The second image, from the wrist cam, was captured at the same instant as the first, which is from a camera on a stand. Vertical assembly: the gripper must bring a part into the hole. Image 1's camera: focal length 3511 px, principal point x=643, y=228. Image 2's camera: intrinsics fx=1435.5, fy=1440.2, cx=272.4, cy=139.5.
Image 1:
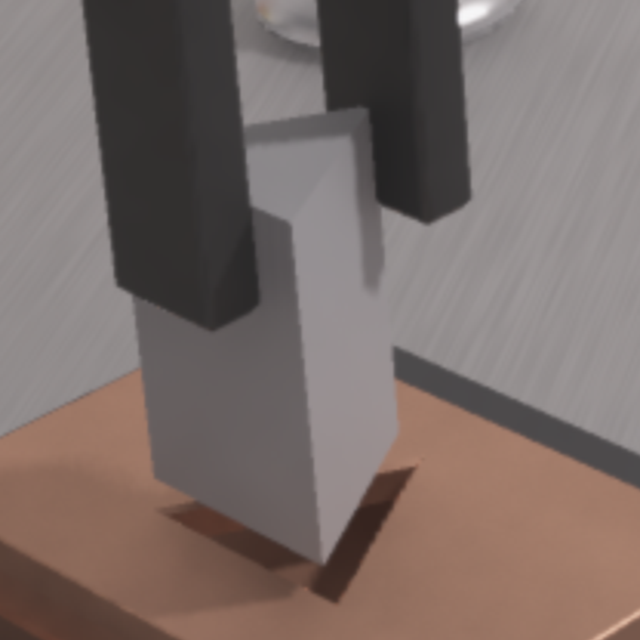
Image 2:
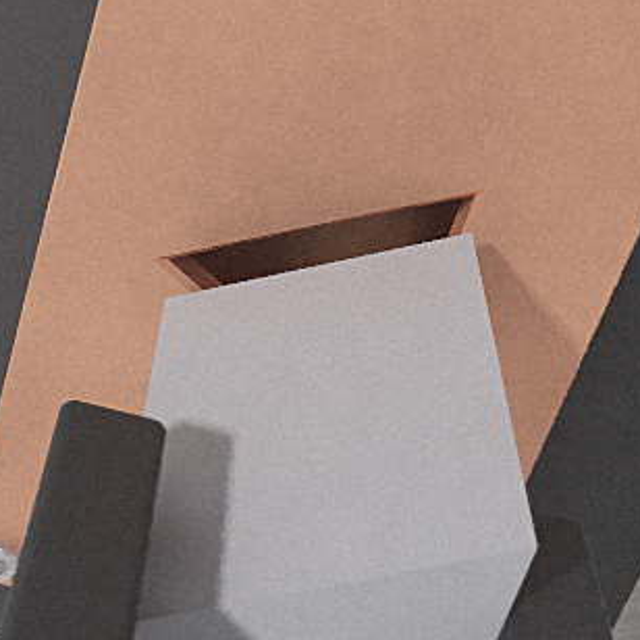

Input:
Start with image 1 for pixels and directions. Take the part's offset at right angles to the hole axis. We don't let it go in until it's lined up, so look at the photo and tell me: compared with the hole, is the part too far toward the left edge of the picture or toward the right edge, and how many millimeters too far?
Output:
Toward the left edge, 1.5 mm

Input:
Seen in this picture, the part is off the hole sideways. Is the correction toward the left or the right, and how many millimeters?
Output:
Toward the right, 1.5 mm

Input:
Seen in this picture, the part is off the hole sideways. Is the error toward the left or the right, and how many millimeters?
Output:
Toward the left, 1.5 mm

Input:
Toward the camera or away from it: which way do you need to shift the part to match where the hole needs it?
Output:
Toward

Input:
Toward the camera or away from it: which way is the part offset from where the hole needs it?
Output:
Away

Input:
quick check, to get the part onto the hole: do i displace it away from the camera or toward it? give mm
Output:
toward the camera, 1.7 mm
